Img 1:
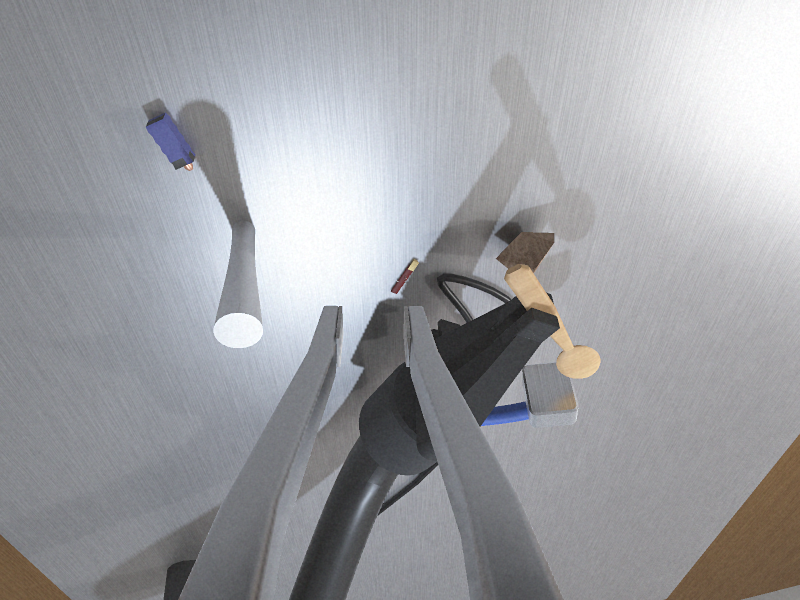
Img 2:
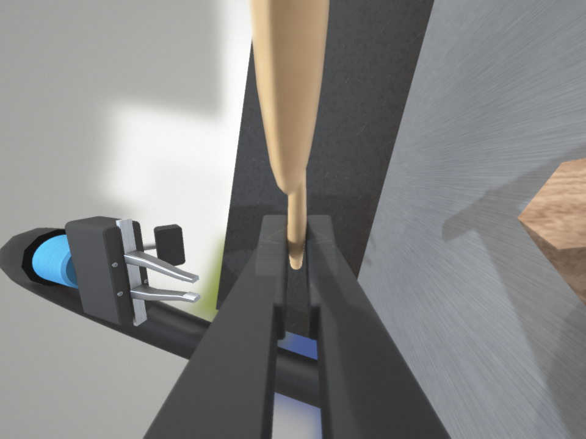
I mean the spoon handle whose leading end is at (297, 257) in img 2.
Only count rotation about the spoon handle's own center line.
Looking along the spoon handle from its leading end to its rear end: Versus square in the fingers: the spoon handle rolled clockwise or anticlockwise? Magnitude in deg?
7 deg anticlockwise
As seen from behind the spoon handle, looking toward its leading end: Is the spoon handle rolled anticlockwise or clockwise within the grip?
clockwise
